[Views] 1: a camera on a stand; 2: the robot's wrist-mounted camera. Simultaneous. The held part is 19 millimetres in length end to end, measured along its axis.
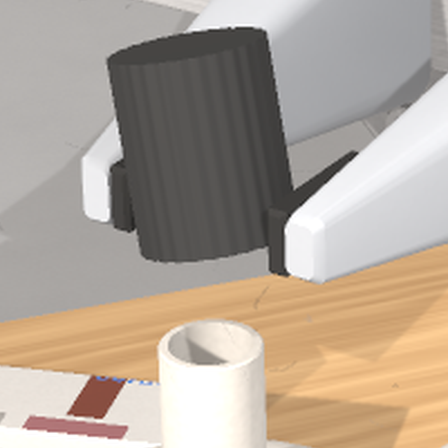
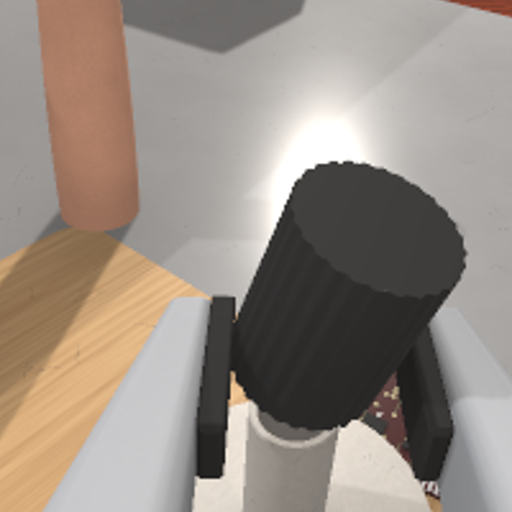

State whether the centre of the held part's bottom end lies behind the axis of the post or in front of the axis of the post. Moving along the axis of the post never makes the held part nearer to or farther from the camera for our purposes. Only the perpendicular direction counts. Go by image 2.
in front
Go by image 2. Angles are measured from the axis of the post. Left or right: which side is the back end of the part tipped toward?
Right
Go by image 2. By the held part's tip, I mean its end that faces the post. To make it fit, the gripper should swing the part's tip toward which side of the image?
Right
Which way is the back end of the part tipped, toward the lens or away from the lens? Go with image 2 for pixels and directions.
Toward the lens
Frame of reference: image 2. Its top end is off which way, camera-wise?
Toward the camera.
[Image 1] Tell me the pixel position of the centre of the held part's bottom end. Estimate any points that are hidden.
(220, 239)
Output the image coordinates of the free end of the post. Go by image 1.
(210, 343)
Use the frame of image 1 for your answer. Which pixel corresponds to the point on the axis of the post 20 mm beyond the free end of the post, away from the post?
(204, 155)
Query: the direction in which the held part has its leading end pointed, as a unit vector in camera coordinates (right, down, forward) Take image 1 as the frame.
[0.16, 0.98, 0.14]
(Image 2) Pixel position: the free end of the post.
(295, 409)
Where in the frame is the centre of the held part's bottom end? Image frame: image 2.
(304, 359)
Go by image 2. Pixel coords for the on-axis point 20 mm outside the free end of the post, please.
(311, 267)
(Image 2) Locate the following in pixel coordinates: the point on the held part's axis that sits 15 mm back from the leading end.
(362, 256)
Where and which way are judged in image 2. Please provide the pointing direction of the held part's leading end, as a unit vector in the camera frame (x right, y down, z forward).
[-0.35, 0.72, 0.60]
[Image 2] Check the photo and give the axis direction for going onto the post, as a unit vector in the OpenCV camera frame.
[-0.11, 0.82, 0.56]
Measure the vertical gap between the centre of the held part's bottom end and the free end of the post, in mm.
10 mm
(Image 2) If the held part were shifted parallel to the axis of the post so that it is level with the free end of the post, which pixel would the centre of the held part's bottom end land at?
(296, 426)
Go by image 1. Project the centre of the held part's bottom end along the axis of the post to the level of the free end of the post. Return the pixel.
(223, 333)
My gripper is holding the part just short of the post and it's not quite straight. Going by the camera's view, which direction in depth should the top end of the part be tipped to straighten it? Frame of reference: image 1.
Toward the camera
